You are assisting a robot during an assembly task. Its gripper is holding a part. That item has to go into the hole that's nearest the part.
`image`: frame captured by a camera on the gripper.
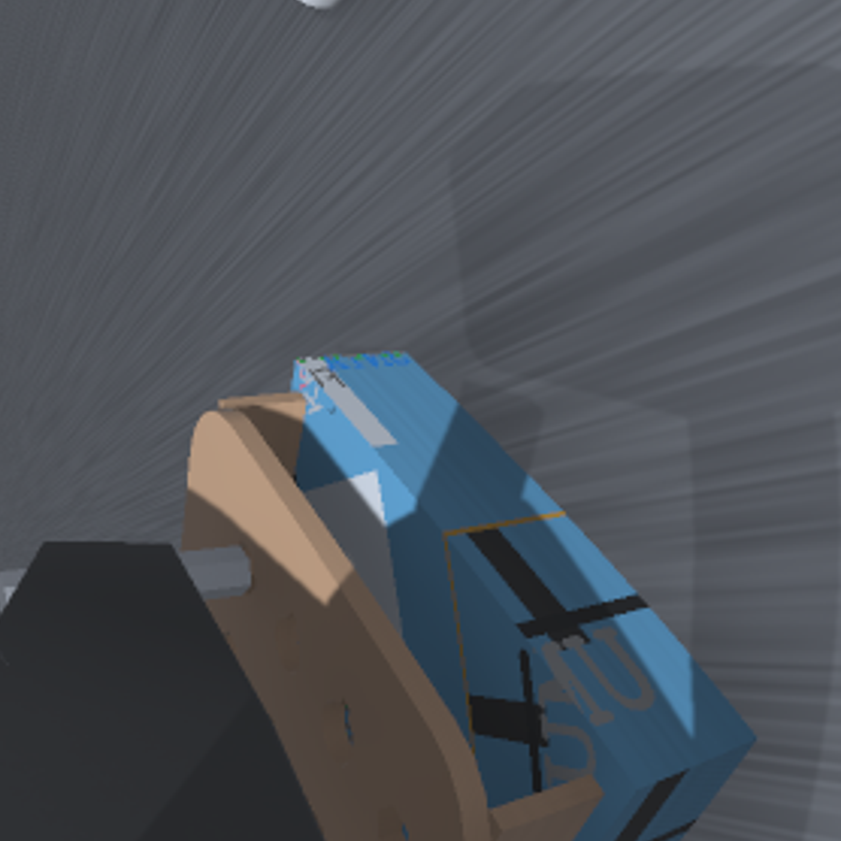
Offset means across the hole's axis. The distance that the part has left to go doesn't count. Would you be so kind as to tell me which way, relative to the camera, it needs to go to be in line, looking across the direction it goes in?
Away from the camera
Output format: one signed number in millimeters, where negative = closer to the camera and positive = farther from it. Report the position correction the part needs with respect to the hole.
2.9
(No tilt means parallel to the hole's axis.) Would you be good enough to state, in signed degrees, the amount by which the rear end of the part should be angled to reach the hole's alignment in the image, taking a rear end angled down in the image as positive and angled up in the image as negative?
+2°
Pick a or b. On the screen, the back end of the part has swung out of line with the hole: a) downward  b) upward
b
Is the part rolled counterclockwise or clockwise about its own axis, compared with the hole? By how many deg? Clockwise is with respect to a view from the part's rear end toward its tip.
Unclear from this view: probably between 1° clockwise and 28° counterclockwise. I'd look again from closer, or from another side.
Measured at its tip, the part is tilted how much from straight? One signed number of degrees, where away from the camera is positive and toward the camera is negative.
+4°
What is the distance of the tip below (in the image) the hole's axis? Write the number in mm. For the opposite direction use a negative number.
0.3
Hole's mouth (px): (244, 567)
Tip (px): (240, 570)
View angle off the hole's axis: 69°
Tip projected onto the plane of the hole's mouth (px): (251, 568)
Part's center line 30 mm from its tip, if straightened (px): (47, 602)
